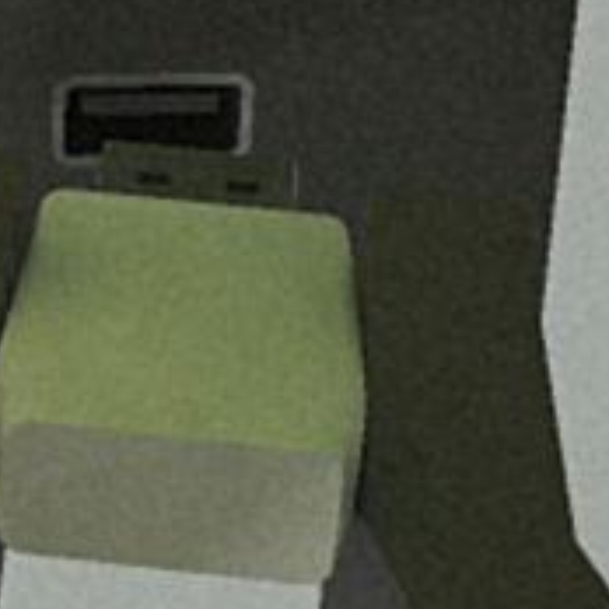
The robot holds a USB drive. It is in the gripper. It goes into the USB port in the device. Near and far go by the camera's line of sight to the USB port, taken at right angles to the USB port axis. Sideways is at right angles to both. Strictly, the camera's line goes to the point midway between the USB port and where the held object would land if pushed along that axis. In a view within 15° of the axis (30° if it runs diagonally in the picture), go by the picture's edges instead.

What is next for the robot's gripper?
Swing the USB drive's rear end 13° right and 8° away from the camera, pivoting on its tip. Move the USB drive 0.6 mm away from the camera. Then guide it straight in.
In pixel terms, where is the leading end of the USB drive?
(198, 182)
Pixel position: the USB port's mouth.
(152, 119)
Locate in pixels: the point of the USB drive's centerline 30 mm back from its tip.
(176, 420)
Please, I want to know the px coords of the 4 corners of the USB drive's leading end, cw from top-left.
(105, 139), (297, 158), (290, 224), (100, 205)
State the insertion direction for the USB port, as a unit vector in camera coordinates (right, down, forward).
[-0.19, -0.26, 0.95]
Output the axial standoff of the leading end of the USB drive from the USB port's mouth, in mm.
13.6 mm
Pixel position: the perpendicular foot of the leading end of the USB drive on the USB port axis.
(197, 193)
